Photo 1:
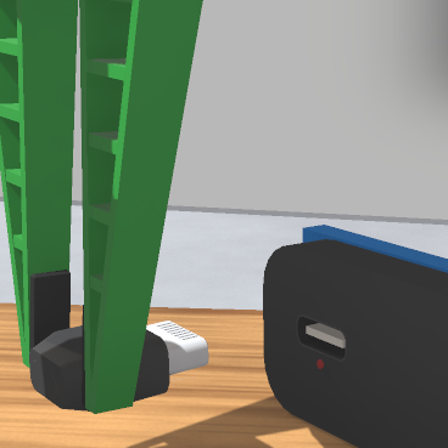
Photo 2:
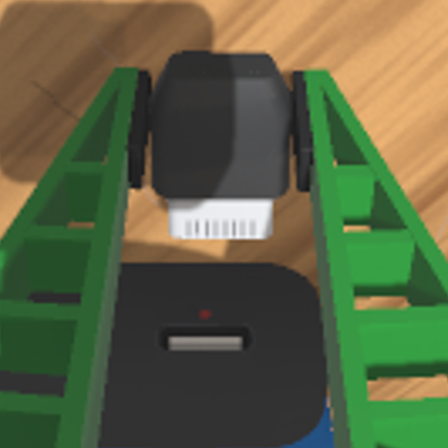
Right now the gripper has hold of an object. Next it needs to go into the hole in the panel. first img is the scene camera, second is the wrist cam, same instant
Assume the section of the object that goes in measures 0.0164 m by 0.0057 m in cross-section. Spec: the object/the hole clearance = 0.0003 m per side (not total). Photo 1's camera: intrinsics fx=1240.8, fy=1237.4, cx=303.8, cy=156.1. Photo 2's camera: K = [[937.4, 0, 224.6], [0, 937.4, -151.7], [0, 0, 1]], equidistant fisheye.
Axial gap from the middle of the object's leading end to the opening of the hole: 31.7 mm
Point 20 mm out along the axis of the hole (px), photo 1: (242, 354)

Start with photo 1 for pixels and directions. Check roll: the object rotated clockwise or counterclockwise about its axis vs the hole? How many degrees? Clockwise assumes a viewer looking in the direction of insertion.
2° clockwise

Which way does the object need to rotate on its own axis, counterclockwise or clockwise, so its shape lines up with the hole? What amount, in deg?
2° counterclockwise
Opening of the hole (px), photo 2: (205, 338)
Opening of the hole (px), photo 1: (321, 337)

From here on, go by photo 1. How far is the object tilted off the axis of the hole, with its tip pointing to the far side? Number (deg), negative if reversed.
-1
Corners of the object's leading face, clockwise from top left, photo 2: (169, 217), (271, 217), (272, 239), (168, 239)
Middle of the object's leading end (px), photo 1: (187, 342)
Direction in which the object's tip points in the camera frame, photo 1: [0.80, -0.13, 0.58]
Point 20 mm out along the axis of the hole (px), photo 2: (205, 262)
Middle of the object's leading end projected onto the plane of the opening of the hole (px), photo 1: (314, 315)

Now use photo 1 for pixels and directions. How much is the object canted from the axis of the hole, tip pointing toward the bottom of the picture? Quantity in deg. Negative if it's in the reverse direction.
-2
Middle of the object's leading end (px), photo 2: (220, 228)
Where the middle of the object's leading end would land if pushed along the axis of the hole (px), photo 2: (219, 354)
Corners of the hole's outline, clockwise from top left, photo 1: (297, 314), (345, 332), (345, 361), (297, 341)
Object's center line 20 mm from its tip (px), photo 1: (97, 365)
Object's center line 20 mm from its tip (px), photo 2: (220, 125)
